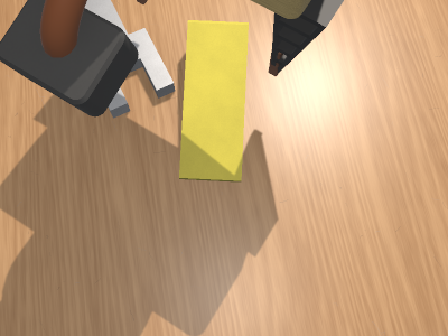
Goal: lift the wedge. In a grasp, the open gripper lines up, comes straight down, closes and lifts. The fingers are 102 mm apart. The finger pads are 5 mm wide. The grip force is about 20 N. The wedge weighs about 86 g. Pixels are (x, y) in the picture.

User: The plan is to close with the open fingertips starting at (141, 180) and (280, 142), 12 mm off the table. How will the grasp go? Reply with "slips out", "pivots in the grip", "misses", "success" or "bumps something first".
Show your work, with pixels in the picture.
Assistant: Way in: clear.
Between the pads: nothing. They close 3 mm short of it.
Answer: misses
